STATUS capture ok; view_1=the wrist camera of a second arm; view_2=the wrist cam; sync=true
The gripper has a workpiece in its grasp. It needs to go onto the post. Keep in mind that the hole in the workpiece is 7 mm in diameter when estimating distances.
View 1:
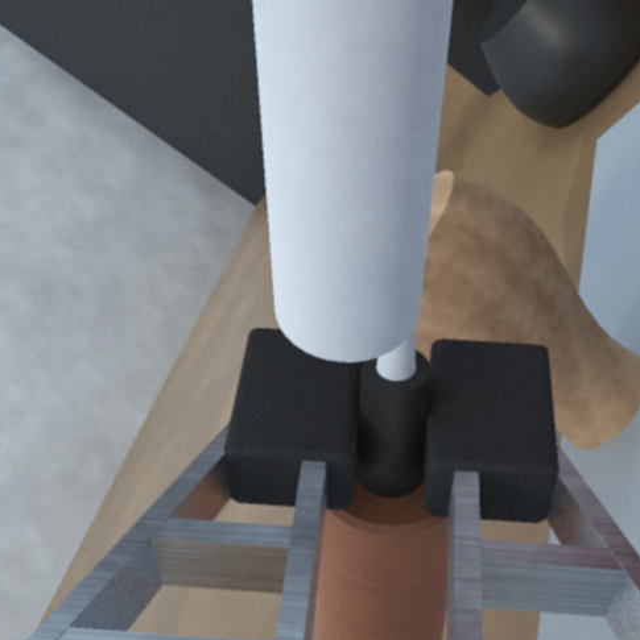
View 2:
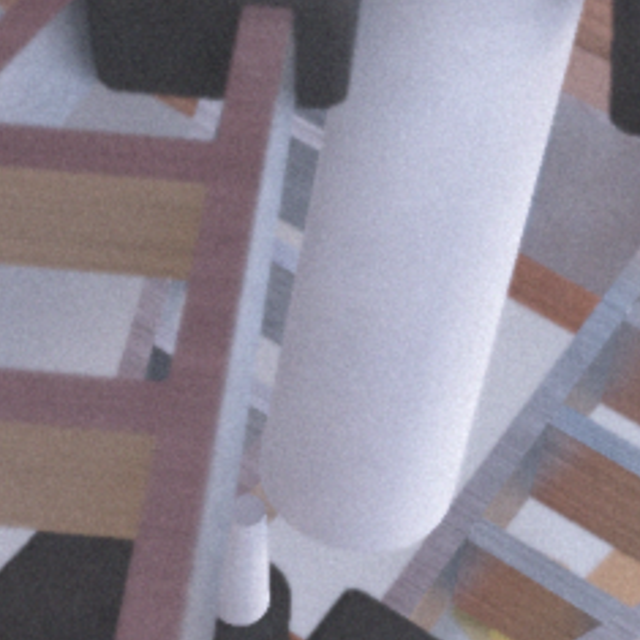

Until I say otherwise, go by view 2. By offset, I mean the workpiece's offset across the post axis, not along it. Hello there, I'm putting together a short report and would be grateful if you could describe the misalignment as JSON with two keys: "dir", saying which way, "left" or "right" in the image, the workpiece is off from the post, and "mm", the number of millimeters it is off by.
{"dir": "right", "mm": 5}
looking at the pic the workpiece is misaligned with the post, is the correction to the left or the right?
to the left
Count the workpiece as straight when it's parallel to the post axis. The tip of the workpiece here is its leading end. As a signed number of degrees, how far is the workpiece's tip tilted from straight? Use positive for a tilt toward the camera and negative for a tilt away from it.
+9°
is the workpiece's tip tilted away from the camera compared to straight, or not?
no
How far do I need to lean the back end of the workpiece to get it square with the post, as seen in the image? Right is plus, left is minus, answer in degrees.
-4°
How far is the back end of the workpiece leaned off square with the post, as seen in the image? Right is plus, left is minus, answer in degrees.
4°
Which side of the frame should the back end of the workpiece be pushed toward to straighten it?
Left
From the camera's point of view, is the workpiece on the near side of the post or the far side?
The far side.
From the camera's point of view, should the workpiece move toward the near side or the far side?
Toward the near side.
